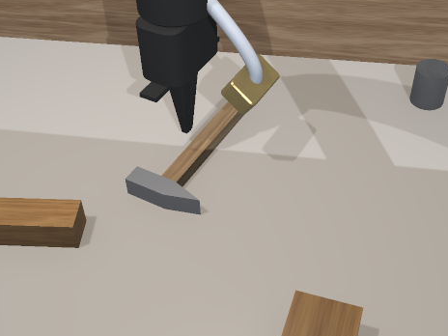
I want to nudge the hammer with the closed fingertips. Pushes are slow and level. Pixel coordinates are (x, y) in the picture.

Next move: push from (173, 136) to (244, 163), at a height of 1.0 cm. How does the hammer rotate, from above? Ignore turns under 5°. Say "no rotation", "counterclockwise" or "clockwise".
clockwise
